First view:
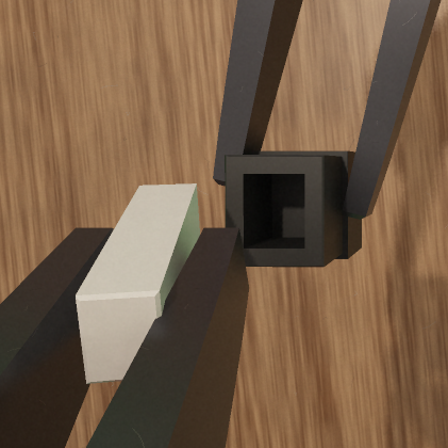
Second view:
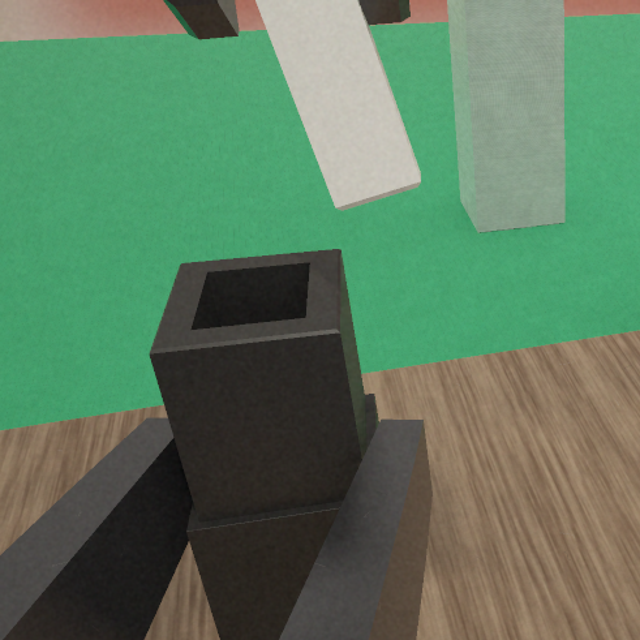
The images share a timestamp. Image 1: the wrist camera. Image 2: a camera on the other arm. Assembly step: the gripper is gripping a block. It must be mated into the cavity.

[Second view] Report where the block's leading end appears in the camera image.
(382, 193)
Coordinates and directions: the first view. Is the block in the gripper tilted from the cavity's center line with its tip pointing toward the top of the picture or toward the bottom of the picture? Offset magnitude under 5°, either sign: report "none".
up
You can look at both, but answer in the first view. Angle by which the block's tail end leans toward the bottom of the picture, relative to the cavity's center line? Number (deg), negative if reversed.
+18
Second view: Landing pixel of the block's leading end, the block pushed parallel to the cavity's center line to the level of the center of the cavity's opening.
(393, 279)
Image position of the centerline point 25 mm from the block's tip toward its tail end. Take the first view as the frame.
(153, 261)
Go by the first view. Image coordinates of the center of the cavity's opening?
(274, 211)
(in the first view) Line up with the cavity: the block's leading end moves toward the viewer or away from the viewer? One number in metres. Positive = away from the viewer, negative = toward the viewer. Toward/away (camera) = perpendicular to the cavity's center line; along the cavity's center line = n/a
-0.018
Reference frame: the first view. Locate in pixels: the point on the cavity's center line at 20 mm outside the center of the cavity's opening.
(249, 216)
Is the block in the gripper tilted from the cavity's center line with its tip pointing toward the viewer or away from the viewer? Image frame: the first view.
away
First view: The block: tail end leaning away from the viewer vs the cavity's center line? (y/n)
no
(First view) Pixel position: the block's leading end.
(171, 215)
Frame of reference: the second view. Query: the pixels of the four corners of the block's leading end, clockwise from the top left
(349, 199), (417, 178), (418, 187), (342, 210)
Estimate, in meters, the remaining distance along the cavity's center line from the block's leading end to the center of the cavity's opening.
0.013 m
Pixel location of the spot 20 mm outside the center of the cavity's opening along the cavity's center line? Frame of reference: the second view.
(222, 152)
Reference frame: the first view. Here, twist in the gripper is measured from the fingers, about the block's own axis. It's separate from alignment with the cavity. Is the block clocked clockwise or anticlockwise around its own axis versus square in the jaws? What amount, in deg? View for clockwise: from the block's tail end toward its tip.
1° clockwise
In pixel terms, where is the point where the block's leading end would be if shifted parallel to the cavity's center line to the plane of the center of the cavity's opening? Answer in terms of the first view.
(192, 212)
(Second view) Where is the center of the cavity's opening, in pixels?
(254, 293)
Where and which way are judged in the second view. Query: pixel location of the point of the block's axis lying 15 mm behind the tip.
(340, 81)
